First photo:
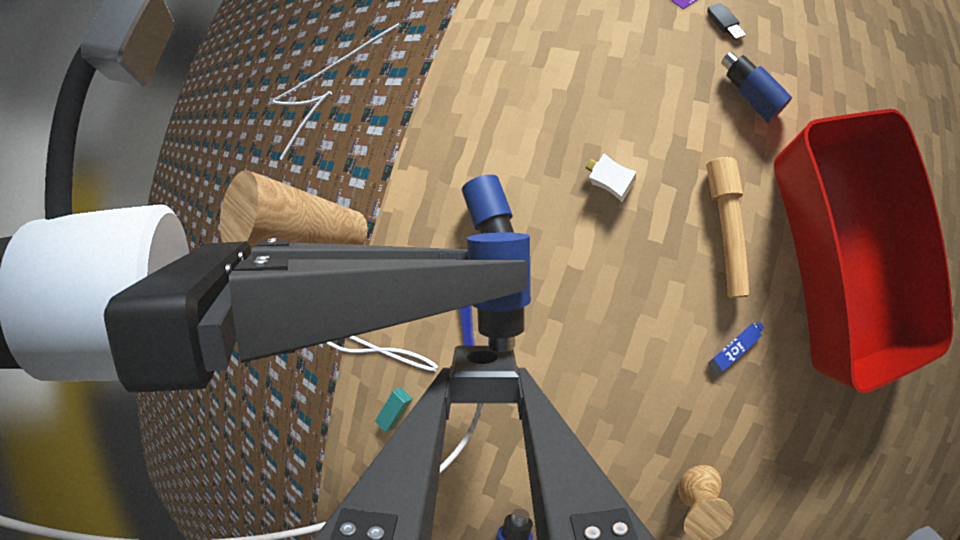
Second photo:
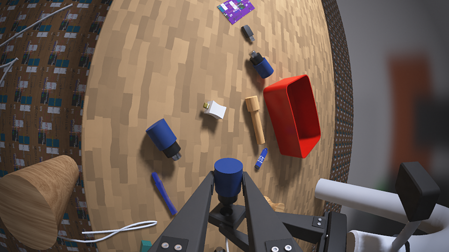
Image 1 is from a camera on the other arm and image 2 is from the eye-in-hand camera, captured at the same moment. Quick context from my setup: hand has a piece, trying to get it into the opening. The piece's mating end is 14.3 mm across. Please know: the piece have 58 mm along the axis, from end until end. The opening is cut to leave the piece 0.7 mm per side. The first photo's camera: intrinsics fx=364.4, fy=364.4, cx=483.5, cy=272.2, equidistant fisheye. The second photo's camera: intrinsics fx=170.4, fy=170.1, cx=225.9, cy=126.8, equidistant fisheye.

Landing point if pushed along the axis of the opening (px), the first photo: (501, 353)
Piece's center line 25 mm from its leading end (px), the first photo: (500, 301)
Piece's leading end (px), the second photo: (227, 202)
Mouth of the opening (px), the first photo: (482, 357)
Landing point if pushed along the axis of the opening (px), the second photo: (227, 205)
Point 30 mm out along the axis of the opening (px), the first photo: (482, 301)
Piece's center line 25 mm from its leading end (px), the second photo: (227, 188)
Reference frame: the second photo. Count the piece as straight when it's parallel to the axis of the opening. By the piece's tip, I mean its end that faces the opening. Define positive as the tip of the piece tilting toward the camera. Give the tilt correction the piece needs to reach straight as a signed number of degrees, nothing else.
2.9
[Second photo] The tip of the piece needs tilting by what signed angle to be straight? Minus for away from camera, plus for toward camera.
+2.9°
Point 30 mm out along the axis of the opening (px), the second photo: (226, 193)
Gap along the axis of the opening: 4.0 mm
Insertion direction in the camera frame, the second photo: [-0.01, 0.95, 0.30]
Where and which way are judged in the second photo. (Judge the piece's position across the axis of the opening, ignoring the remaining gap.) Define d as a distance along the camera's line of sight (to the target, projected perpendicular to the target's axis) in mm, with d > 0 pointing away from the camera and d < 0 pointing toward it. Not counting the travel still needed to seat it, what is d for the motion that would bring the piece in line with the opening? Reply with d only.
-11.3
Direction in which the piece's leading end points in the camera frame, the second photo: [-0.02, 0.94, 0.35]
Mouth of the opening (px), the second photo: (226, 211)
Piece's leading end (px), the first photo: (501, 346)
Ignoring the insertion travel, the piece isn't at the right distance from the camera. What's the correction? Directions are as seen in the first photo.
Bring it closer to the camera.
